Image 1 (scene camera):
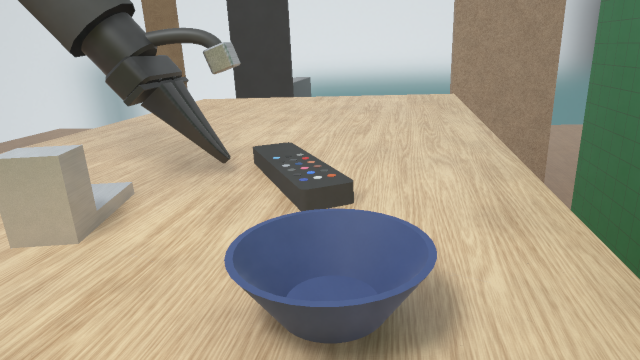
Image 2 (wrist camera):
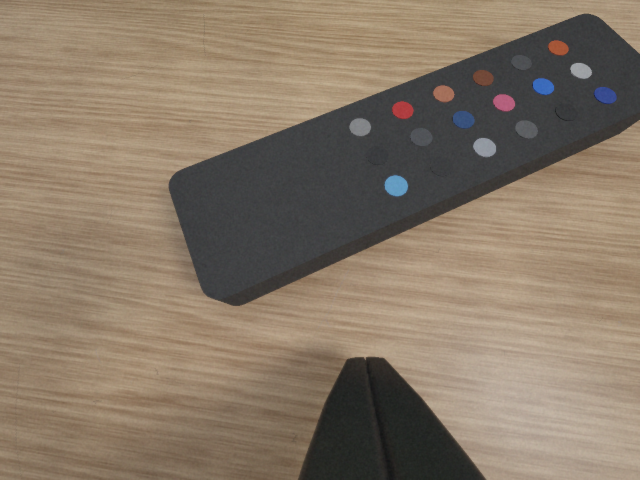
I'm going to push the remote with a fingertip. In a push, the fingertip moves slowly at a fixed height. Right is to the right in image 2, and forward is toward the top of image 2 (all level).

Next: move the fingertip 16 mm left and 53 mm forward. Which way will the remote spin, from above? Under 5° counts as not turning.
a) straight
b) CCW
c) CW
c
